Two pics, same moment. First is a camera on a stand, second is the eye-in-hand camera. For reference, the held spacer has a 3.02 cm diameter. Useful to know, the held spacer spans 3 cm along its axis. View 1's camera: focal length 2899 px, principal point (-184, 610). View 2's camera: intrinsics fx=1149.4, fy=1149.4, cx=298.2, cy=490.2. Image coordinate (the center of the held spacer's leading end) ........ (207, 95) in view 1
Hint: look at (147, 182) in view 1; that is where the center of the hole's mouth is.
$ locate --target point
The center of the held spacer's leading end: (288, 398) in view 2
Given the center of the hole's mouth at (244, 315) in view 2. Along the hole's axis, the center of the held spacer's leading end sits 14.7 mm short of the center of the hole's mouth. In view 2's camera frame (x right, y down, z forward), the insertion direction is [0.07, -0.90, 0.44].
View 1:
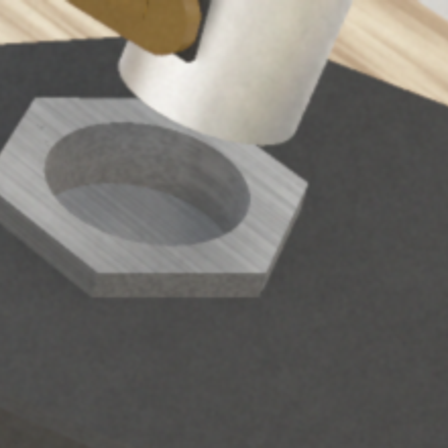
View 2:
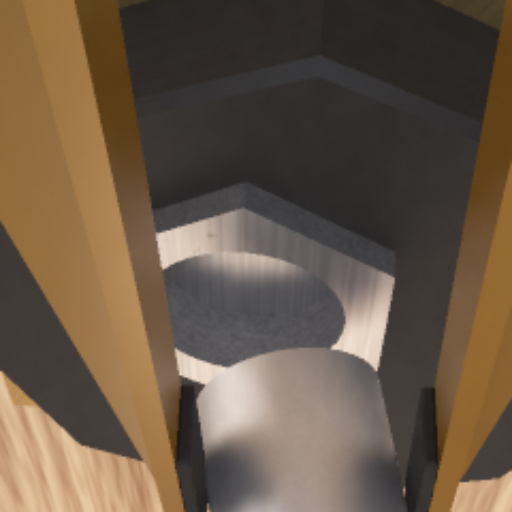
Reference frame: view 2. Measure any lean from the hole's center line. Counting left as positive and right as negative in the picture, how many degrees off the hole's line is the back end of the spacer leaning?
-13.1°
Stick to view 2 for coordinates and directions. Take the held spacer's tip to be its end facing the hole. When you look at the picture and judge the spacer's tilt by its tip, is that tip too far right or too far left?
The tip is too far left.
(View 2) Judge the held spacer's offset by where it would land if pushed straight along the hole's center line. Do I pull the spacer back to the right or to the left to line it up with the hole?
left
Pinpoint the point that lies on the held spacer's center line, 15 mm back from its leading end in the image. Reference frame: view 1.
(242, 12)
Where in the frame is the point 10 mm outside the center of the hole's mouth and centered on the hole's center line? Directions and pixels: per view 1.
(159, 131)
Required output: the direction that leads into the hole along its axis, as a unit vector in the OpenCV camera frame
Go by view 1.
[-0.12, 0.72, 0.69]
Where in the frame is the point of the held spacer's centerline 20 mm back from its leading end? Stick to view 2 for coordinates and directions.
(307, 509)
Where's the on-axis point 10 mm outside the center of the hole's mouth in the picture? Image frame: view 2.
(238, 366)
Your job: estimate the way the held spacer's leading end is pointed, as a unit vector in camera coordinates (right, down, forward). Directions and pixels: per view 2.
[-0.16, -0.90, 0.42]
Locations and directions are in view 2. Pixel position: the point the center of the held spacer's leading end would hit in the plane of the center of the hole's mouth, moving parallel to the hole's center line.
(294, 323)
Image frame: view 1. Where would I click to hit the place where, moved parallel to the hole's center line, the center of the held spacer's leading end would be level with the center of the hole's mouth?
(188, 170)
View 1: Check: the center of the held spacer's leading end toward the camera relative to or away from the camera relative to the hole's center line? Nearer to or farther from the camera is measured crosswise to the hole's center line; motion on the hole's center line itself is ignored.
Away
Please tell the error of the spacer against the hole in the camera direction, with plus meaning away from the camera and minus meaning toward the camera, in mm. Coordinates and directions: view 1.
+6 mm
